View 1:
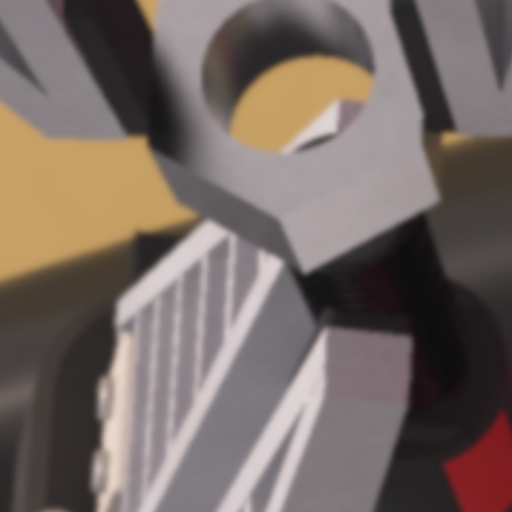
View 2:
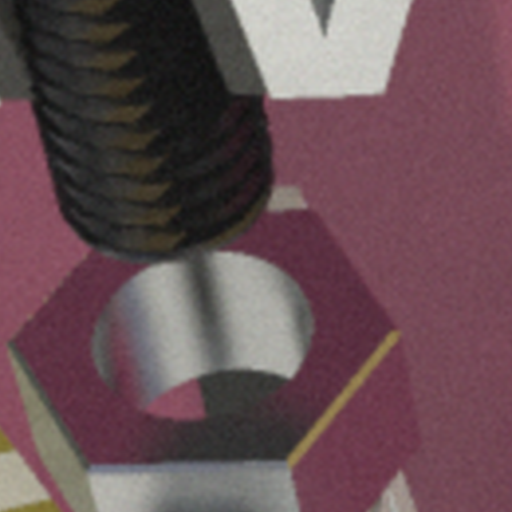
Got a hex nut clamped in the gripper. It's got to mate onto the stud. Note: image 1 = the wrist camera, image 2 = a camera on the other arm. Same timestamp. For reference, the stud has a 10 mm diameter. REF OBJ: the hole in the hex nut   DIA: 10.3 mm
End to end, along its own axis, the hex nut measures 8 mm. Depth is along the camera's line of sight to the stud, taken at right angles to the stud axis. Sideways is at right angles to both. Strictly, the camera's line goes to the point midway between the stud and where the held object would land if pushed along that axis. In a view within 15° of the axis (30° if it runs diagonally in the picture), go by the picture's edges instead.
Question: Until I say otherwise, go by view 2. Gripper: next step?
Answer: It's lined up and straight, so push it straight on.
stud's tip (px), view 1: (339, 198)
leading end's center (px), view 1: (312, 133)
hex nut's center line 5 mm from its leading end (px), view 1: (298, 97)
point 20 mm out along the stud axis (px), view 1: (282, 59)
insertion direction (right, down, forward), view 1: [0.05, 0.30, 0.95]
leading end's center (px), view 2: (202, 334)
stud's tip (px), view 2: (168, 188)
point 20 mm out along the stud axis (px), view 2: (234, 470)
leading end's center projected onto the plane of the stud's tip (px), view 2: (168, 188)
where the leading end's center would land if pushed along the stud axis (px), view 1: (339, 198)
